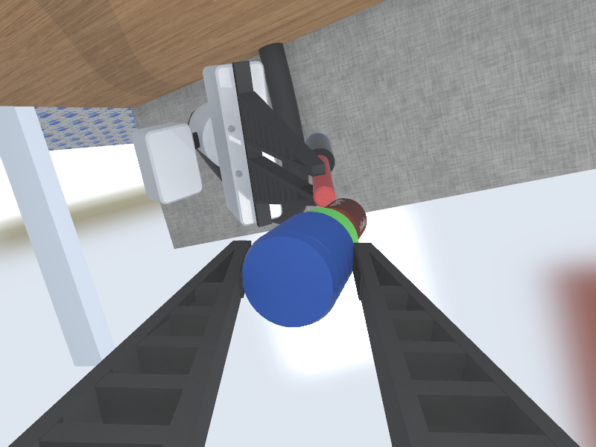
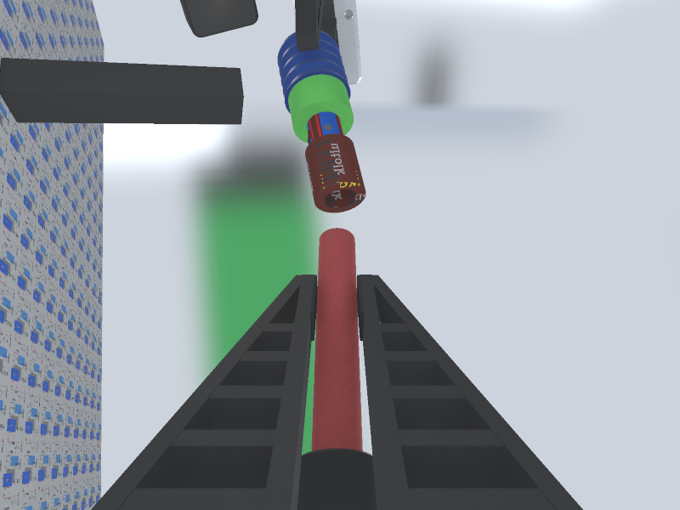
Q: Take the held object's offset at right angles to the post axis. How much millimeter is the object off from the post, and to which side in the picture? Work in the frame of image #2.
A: 1.1 mm to the right
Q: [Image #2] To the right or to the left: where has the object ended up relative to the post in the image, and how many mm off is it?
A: To the right, 1.1 mm
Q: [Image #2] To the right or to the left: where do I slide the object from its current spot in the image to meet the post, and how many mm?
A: To the left, 1.1 mm
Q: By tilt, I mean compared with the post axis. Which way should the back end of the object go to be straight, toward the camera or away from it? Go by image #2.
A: Away from the camera, by 16°.
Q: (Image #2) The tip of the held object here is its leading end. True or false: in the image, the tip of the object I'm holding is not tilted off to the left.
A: True
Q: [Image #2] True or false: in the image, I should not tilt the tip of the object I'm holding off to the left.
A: False
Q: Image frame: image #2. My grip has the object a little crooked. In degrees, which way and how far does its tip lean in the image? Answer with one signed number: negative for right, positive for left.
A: -10°
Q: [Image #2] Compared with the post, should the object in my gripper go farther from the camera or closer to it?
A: It should go closer to the camera.
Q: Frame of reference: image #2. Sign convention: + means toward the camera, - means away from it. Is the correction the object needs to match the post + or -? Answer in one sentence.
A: The correction is +.
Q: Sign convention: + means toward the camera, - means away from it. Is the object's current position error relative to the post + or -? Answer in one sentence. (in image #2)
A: The error is -.
